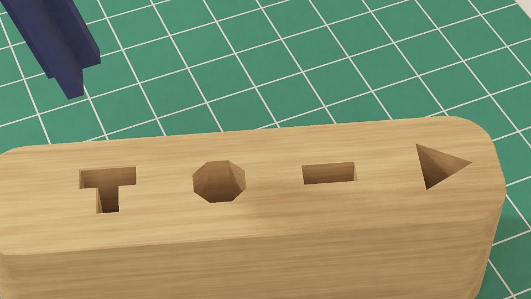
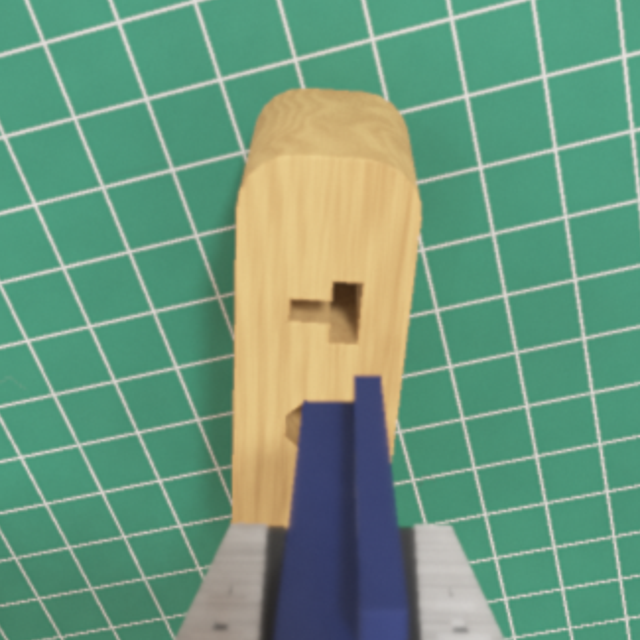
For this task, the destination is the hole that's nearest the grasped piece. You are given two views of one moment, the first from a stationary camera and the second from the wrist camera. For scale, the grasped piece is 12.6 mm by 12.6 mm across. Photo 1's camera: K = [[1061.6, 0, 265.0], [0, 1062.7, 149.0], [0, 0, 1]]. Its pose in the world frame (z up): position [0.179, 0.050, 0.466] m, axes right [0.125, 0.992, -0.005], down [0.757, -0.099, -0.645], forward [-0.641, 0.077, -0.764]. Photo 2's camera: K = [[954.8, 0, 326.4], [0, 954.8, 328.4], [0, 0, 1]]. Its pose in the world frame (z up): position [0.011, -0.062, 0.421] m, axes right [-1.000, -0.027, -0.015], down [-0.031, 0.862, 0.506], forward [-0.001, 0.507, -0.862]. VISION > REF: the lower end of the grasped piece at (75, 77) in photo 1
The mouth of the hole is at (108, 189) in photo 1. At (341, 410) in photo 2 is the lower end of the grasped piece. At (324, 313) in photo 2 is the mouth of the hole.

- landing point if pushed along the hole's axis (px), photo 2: (342, 301)
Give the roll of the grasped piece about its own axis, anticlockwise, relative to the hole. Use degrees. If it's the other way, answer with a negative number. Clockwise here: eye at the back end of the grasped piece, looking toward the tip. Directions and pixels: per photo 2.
4
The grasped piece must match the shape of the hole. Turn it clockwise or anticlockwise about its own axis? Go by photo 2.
clockwise
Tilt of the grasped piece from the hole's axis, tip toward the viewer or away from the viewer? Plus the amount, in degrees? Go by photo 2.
away, 14°
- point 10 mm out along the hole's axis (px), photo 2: (323, 339)
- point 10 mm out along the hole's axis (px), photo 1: (103, 164)
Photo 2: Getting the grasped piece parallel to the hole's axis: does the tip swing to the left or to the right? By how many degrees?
0°
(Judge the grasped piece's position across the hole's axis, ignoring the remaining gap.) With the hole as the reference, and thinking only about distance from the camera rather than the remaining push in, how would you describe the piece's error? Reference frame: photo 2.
Closer to the camera than the target
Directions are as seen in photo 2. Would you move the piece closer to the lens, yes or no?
No
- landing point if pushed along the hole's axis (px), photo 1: (96, 180)
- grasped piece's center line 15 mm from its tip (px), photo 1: (48, 32)
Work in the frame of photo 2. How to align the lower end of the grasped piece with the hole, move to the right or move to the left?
left
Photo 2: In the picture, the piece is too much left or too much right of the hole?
Too much right
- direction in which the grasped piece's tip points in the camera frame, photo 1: [0.25, 0.59, 0.77]
